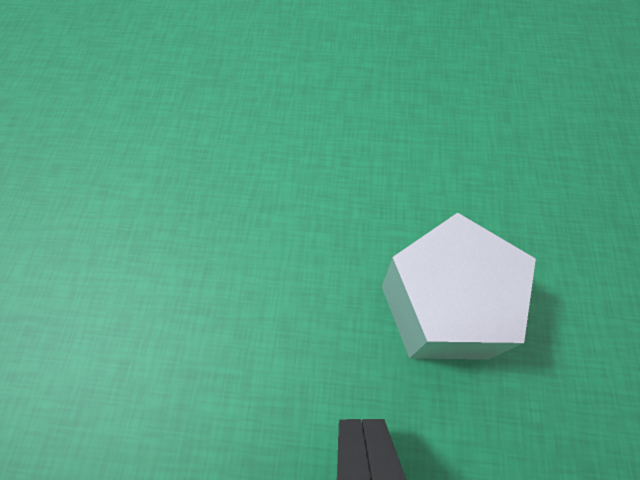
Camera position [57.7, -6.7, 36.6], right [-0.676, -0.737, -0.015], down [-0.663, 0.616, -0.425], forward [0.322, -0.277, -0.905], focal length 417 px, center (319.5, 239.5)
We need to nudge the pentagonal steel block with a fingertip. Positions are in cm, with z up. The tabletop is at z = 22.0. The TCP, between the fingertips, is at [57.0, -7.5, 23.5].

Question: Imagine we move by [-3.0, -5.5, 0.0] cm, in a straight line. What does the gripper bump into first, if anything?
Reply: Nothing

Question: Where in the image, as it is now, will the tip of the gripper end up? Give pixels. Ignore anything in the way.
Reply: [563, 378]

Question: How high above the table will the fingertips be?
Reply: 1.5 cm
